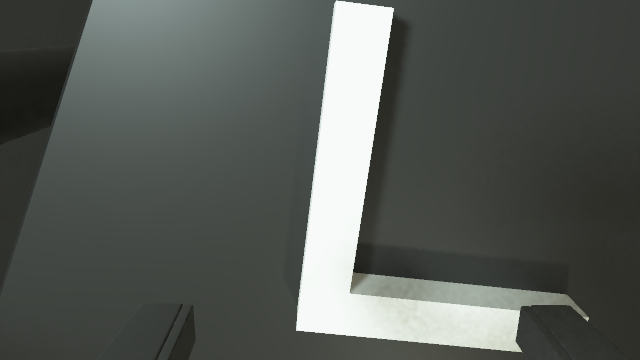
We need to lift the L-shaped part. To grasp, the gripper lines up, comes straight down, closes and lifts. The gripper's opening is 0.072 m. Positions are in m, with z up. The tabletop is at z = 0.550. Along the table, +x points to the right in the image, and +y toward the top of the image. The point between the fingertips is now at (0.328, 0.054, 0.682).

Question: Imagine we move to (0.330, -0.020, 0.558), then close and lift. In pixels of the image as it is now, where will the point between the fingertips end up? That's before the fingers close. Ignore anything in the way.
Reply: (336, 307)

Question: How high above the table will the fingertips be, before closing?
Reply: 0.008 m

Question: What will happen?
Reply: A finger hits the L-shaped part on the way in.

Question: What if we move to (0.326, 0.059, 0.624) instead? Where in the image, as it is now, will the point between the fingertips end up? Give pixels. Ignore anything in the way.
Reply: (335, 207)
